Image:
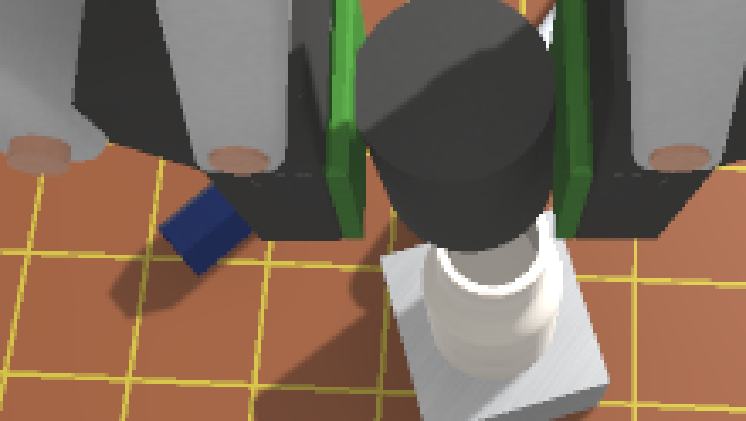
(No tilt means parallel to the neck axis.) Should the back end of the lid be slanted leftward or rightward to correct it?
It should be slanted rightward.

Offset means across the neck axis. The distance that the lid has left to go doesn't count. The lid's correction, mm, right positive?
2.5 mm

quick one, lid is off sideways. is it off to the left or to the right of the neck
to the left
